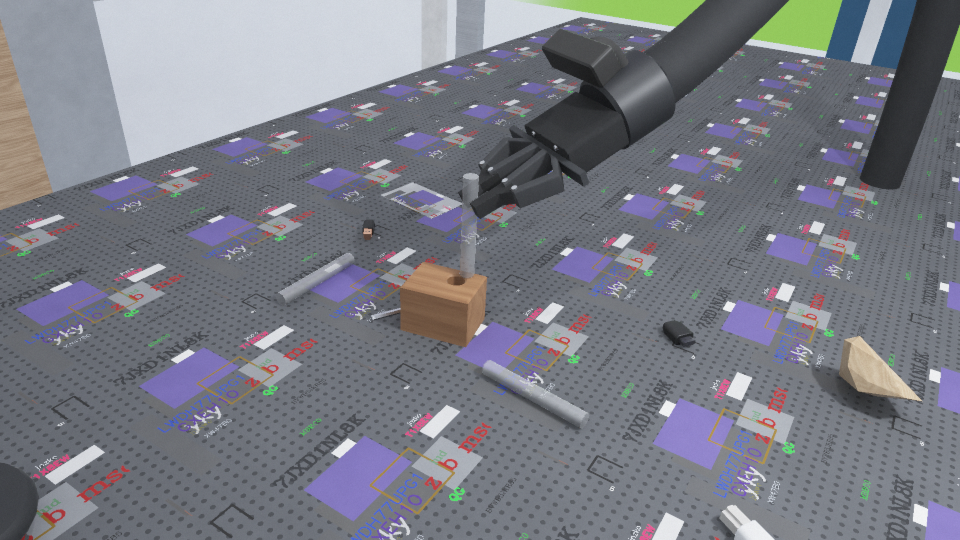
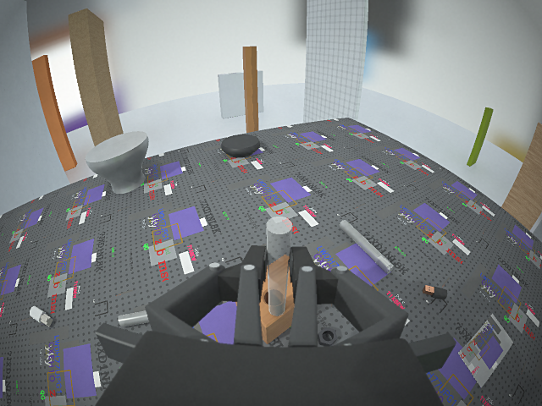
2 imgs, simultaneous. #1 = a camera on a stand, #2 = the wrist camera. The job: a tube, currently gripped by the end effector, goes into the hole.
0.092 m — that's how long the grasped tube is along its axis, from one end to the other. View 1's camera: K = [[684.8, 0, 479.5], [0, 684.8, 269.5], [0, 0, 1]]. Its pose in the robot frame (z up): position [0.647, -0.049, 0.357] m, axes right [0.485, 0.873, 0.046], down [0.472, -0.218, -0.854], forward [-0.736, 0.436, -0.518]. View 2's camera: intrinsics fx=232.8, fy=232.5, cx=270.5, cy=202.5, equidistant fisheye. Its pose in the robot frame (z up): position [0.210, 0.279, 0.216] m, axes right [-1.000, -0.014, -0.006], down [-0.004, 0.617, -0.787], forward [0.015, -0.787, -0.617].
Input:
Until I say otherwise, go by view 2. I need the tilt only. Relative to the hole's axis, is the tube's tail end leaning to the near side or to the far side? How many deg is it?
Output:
0°

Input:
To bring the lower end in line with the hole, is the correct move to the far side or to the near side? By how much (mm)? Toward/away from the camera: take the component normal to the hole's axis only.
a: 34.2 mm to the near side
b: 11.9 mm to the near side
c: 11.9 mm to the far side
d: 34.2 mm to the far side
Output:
c

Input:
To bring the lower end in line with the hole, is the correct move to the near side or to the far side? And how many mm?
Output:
far side, 11.9 mm

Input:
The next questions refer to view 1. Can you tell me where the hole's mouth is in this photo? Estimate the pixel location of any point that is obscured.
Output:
(455, 279)

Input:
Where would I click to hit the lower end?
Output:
(466, 275)

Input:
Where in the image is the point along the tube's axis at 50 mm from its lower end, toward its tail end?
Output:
(469, 223)

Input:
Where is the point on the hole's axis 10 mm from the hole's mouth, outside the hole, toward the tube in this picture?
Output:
(456, 269)

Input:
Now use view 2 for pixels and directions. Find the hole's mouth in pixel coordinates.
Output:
(273, 296)

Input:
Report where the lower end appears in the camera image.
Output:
(276, 309)

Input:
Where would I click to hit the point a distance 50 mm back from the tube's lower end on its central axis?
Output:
(277, 274)

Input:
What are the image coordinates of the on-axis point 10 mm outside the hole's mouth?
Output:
(273, 290)

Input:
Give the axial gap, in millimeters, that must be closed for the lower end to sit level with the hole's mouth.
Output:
0.1 mm

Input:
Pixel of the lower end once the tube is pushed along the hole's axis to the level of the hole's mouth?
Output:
(276, 309)

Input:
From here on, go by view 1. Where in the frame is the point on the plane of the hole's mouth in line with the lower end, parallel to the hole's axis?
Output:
(466, 275)
